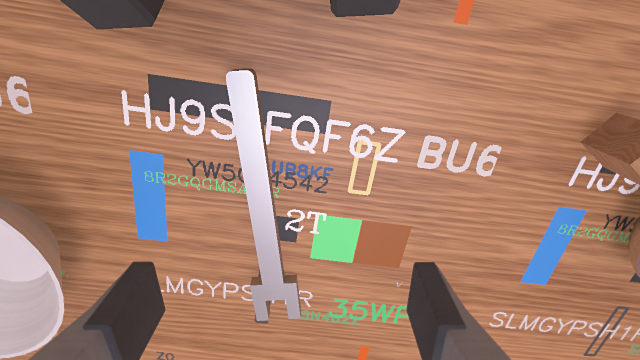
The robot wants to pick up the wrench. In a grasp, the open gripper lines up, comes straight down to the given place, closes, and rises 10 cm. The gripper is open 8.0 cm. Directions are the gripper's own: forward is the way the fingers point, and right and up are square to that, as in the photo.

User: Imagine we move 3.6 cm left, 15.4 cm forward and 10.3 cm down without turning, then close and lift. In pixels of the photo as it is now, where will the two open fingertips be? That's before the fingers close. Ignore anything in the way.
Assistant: (217, 252) and (309, 252)

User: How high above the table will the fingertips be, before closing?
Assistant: 0.4 cm

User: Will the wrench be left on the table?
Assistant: No

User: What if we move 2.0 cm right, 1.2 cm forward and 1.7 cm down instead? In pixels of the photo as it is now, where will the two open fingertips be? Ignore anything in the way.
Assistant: (236, 300) and (449, 300)

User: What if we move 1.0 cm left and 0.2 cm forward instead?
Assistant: (133, 282) and (378, 282)

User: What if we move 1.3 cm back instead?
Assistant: (141, 319) and (419, 319)

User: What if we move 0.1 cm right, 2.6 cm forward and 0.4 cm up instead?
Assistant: (189, 230) and (396, 230)

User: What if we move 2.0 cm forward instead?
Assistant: (183, 248) and (396, 248)
